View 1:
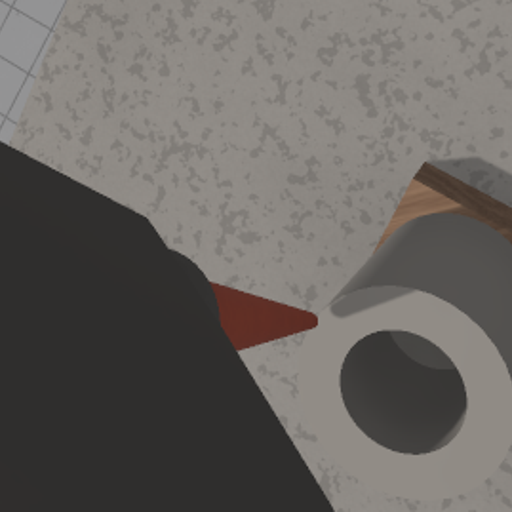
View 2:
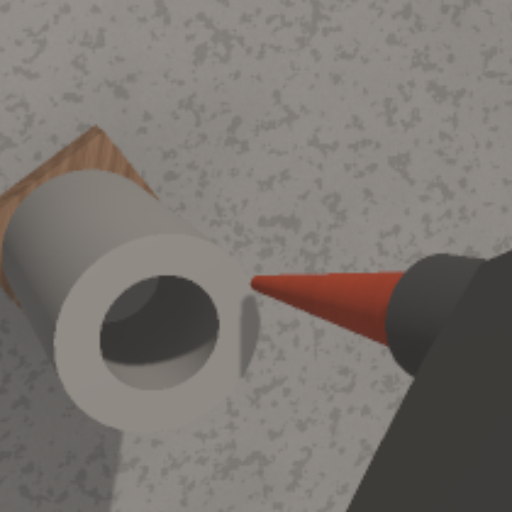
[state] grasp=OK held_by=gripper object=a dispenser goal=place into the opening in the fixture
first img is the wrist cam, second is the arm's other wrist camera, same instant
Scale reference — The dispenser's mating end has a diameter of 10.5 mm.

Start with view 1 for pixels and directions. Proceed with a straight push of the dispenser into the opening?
No. Swing the dispenser's rear end 10° right and 12° down in the image, pivoting on its tip. Move the dispenser 10.9 mm right and 8.5 mm down in the image. Then push it straight in.
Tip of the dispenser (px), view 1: (310, 320)
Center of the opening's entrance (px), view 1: (401, 391)
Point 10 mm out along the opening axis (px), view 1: (390, 415)
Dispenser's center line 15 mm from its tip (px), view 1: (263, 319)
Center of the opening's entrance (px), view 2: (160, 332)
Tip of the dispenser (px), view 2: (257, 283)
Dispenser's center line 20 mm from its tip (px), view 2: (336, 297)
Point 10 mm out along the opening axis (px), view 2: (176, 350)
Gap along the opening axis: 2.9 mm
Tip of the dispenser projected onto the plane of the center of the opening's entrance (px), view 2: (251, 278)
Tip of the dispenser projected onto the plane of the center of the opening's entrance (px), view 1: (315, 315)
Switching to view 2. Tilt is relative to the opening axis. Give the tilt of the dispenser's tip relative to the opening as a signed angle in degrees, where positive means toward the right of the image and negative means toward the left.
-15°
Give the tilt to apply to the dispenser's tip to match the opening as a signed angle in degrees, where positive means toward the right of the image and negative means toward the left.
+15°
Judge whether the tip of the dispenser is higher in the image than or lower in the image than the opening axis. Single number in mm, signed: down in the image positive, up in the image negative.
-6.0
